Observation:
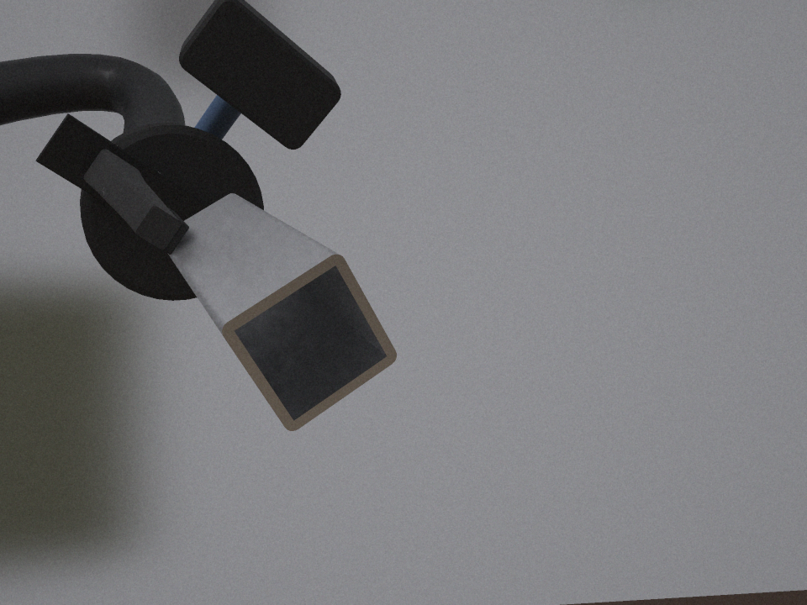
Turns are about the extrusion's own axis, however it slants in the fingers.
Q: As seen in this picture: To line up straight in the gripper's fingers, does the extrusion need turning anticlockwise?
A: yes
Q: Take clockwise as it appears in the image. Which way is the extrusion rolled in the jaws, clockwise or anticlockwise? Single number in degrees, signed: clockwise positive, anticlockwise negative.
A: 25
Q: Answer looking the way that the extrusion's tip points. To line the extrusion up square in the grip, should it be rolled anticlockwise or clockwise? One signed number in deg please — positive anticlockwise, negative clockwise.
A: -25
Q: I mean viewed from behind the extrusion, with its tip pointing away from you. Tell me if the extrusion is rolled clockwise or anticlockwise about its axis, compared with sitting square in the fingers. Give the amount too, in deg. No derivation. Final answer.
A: anticlockwise, 25°
